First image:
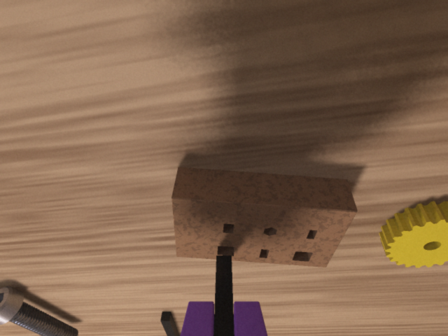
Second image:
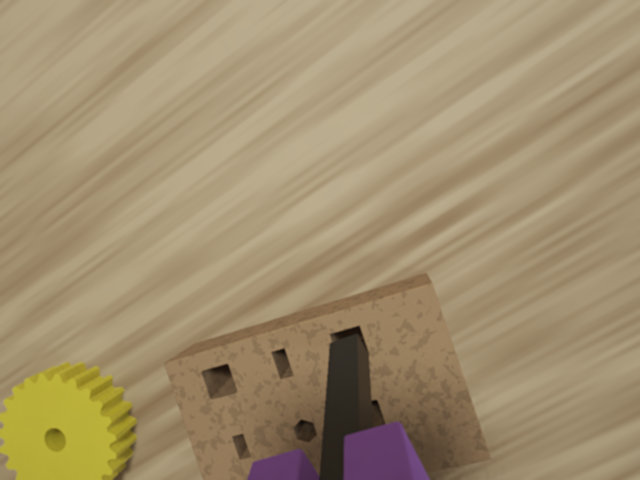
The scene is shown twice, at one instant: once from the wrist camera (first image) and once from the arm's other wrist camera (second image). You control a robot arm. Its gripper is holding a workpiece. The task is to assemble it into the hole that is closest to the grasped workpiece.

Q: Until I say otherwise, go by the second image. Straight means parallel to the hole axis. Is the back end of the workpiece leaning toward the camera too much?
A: No
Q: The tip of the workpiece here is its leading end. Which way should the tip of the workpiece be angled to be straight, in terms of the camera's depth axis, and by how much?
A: Away from the camera, 18°
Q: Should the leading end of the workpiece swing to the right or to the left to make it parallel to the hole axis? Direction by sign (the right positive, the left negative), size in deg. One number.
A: +11
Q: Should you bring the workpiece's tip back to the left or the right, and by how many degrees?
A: The right, 11°
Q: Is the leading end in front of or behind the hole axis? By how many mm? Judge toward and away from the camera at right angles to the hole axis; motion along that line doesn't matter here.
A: In front, 1 mm
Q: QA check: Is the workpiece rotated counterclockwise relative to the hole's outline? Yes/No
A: Yes
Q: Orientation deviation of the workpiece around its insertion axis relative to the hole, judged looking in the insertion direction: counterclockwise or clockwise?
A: counterclockwise
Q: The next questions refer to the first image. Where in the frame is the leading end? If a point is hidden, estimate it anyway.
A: [224, 261]
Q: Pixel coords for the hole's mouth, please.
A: [225, 251]
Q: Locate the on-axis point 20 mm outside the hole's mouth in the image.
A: [224, 288]
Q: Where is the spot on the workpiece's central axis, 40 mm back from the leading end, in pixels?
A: [224, 331]
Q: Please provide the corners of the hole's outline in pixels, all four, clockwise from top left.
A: [217, 245], [235, 247], [233, 256], [217, 254]
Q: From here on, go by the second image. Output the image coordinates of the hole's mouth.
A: [349, 344]
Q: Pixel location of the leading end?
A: [349, 349]
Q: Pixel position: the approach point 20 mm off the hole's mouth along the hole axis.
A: [340, 372]
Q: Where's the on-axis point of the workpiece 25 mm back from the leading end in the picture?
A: [348, 429]
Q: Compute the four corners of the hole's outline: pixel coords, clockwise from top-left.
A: [329, 334], [359, 325], [370, 355], [339, 364]
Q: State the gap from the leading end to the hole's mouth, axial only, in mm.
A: 6 mm
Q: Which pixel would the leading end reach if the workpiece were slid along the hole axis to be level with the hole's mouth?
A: [351, 342]
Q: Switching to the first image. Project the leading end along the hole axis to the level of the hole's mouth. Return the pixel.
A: [224, 251]
